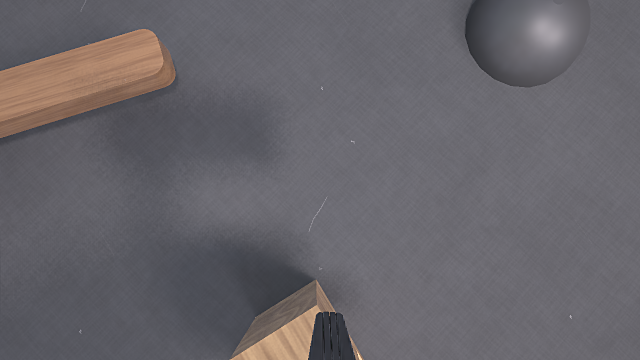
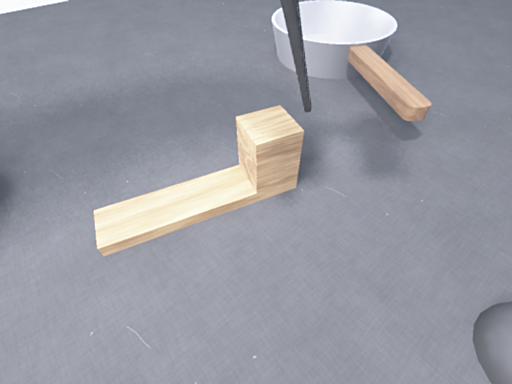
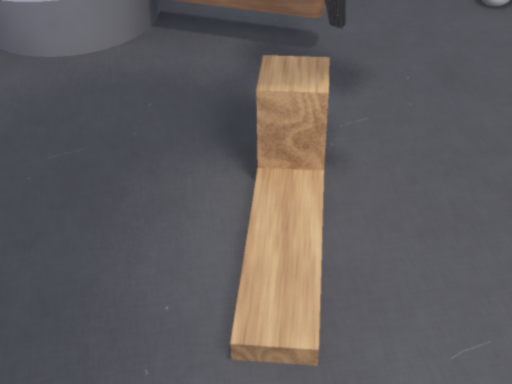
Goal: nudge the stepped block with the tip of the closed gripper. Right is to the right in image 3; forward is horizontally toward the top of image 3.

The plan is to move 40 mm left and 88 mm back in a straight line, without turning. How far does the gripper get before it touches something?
All the way
